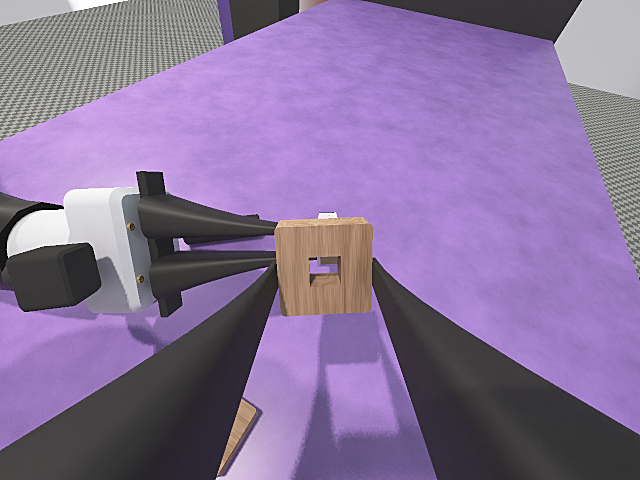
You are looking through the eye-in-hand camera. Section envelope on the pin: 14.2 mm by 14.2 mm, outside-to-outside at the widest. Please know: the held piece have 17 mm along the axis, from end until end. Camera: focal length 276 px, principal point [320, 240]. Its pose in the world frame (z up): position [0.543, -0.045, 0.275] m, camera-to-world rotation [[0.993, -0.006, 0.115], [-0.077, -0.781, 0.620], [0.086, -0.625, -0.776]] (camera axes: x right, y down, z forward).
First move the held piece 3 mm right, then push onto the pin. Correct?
Not yet. Swing the held piece's back end 4° left and 3° to the near side, pivoting on its leading end. Then make that move, and guide it straight on.
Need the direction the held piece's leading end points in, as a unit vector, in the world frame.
[0.07, 0.80, -0.59]
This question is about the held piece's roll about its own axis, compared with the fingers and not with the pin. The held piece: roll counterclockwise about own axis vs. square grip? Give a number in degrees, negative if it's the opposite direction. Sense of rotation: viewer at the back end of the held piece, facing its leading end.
0
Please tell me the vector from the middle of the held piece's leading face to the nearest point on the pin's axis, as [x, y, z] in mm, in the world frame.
[3.3, -0.2, 0.4]
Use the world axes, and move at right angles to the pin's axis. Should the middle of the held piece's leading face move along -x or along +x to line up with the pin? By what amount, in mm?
+x, 3 mm
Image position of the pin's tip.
[329, 255]
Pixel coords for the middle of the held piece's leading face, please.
[323, 259]
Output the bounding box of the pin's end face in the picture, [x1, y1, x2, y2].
[319, 246, 338, 264]
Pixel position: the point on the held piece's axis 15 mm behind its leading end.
[324, 270]
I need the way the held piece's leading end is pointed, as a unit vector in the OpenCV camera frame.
[-0.04, -0.26, 0.96]
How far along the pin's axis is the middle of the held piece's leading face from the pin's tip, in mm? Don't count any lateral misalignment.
8 mm
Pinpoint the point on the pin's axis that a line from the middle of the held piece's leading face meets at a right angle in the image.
[329, 259]
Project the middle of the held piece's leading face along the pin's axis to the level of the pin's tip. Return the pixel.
[323, 255]
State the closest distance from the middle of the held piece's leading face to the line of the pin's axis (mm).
3 mm
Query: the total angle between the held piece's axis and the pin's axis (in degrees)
5°
